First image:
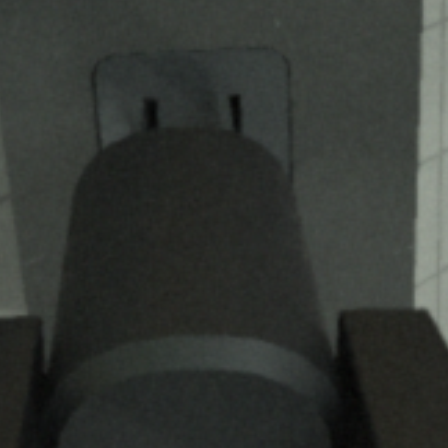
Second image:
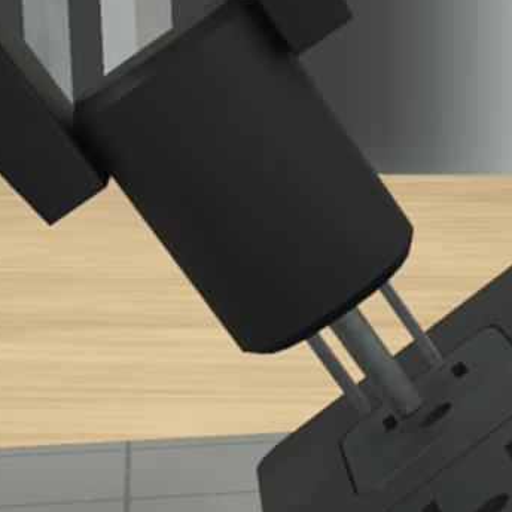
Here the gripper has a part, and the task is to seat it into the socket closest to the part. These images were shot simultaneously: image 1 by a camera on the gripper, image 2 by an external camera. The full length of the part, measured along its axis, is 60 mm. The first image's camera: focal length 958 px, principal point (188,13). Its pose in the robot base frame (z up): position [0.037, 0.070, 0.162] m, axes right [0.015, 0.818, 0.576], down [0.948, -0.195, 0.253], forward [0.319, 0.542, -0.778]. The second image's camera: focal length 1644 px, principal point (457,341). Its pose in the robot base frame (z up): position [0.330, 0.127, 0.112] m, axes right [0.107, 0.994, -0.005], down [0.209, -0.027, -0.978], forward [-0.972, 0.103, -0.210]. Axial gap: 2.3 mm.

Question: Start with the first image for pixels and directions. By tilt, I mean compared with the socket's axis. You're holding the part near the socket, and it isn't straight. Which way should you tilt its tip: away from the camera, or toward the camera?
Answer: away
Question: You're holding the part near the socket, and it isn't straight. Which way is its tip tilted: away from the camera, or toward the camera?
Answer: toward
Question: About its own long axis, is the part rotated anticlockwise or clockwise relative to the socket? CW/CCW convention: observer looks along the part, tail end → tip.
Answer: Clockwise
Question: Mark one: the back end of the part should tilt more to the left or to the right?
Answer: left
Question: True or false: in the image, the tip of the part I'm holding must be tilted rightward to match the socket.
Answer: True
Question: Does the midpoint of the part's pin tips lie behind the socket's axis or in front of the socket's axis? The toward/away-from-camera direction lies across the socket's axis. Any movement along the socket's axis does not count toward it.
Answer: In front
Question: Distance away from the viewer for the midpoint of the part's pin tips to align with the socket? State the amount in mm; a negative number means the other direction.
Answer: 2
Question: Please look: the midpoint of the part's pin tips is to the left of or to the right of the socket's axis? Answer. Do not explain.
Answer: Left
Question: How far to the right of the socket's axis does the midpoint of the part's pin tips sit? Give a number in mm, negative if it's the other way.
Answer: -2
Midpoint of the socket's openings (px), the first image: (194,146)
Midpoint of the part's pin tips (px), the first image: (180,142)
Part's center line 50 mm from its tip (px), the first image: (191,390)
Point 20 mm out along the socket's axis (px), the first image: (193,218)
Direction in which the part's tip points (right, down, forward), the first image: [-0.03, -0.39, 0.92]
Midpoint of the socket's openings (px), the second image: (429,405)
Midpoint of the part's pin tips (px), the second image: (406,398)
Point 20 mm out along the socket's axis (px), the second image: (344,296)
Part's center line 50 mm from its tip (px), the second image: (200,110)
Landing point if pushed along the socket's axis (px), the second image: (415,410)
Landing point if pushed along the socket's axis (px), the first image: (180,135)
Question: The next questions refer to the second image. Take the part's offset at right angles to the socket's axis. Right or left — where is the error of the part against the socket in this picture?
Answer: Left
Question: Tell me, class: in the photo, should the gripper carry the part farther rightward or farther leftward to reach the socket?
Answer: It should carry it farther rightward.
